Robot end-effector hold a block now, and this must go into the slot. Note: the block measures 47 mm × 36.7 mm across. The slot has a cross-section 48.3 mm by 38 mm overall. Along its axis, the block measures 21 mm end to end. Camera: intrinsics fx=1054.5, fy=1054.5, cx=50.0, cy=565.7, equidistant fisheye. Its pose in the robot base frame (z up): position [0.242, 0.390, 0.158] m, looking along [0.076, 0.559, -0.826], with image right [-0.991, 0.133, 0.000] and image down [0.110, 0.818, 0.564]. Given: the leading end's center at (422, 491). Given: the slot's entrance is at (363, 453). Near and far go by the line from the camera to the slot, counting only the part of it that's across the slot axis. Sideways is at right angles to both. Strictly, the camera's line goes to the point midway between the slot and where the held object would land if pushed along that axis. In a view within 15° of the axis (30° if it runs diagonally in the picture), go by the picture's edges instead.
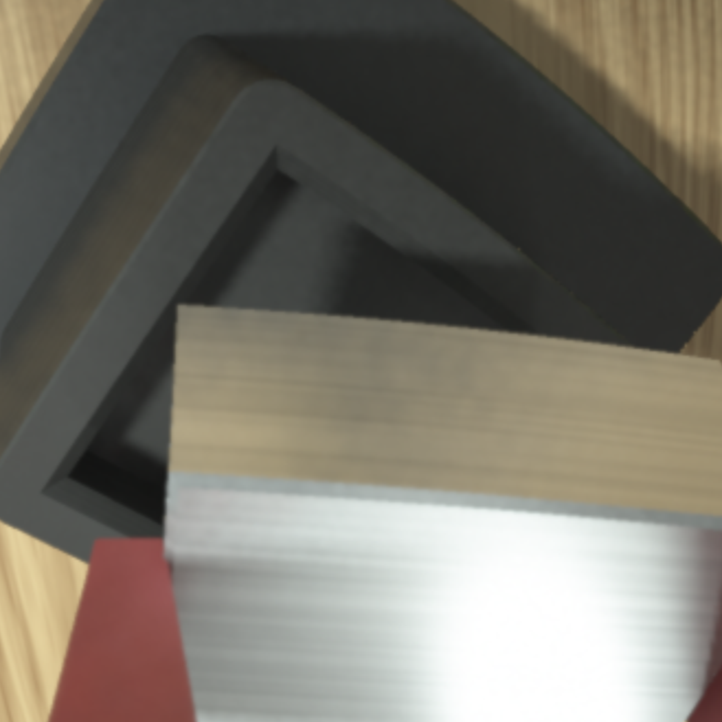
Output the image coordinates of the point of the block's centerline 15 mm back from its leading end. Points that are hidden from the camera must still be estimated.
(445, 614)
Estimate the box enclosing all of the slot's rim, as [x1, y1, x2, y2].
[66, 173, 626, 666]
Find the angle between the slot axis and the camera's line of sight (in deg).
32.4
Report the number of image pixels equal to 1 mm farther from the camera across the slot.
8.2
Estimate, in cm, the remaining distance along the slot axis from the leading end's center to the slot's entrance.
1.31 cm
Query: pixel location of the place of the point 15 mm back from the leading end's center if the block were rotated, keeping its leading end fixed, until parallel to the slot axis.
(475, 586)
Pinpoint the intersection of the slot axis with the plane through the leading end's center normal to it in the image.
(397, 520)
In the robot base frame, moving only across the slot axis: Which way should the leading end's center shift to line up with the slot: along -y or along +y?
+y
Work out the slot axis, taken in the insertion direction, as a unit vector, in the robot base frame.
[0.00, 0.00, -1.00]
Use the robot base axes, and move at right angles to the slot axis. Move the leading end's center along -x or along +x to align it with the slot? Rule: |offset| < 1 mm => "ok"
+x
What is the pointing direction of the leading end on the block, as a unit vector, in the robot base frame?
[-0.15, -0.19, -0.97]
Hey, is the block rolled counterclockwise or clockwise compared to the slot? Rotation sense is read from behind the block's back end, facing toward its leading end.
counterclockwise
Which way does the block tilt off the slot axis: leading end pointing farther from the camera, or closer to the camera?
closer
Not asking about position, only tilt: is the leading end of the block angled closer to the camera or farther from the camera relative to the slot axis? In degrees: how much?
6.2° closer
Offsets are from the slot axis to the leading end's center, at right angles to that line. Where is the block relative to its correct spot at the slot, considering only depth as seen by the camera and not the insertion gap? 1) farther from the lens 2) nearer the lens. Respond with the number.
2
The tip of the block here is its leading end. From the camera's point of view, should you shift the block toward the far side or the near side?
The far side
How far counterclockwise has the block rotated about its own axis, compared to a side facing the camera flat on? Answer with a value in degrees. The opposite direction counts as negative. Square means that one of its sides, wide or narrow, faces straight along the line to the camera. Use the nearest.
-20.5
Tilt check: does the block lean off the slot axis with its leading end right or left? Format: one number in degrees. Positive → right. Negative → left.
12.6
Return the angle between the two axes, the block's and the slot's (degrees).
14.0
